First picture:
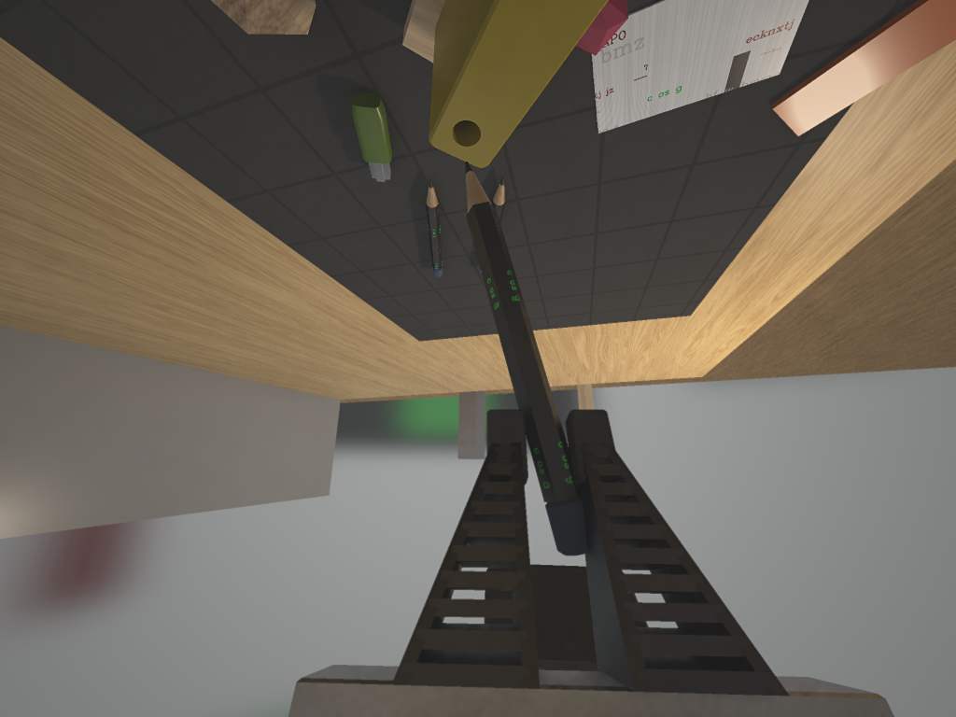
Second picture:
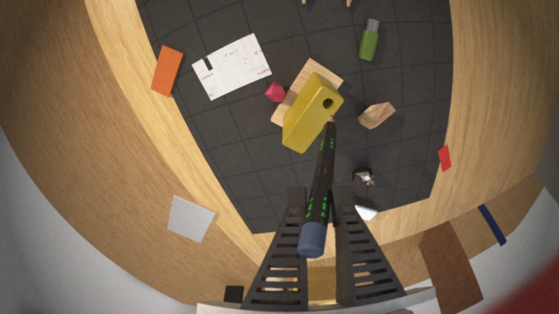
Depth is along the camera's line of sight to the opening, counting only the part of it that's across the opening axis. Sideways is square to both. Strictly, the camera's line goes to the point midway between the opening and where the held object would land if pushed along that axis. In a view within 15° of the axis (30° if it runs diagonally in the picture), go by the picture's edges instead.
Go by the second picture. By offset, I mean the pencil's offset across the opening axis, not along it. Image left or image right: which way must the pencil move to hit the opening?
Image right

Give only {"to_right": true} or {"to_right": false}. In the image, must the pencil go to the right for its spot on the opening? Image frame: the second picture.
{"to_right": true}

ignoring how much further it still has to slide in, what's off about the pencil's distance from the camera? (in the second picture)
it's too far

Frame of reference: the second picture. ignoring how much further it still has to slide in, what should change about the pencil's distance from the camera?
make it closer

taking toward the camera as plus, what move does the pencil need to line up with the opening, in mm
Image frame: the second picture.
+3 mm

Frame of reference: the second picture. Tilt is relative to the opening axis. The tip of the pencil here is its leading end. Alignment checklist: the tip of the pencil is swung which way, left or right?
right
